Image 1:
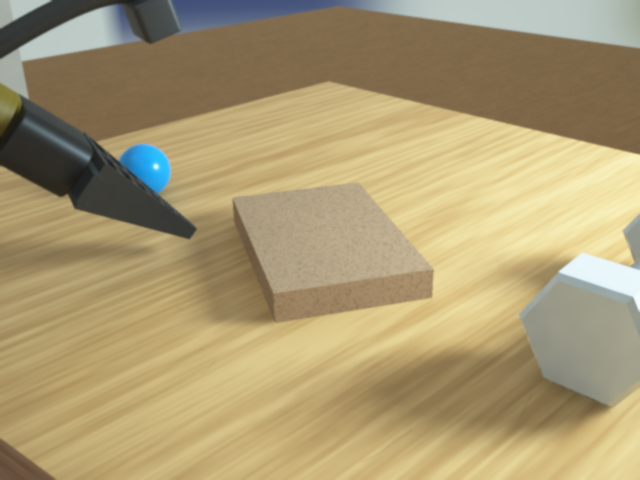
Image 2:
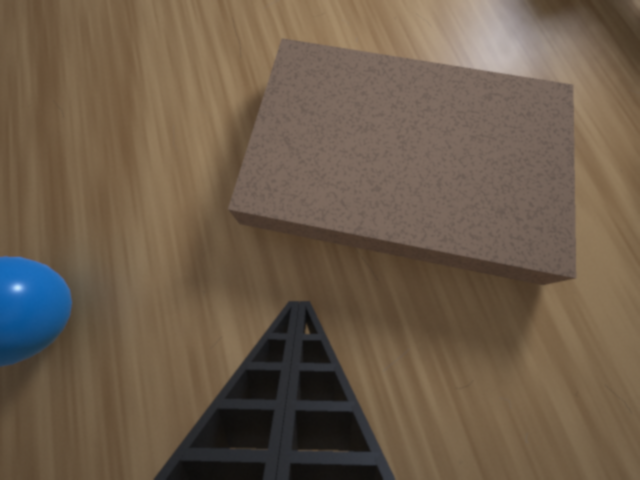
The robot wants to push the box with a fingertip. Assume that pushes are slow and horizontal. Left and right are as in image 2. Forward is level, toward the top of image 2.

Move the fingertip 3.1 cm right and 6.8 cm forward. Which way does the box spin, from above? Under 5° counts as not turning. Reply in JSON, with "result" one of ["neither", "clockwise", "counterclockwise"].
{"result": "clockwise"}

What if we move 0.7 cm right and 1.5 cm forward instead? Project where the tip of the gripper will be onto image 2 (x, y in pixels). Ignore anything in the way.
[316, 273]

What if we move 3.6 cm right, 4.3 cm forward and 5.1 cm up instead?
[408, 153]

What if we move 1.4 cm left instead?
[266, 309]
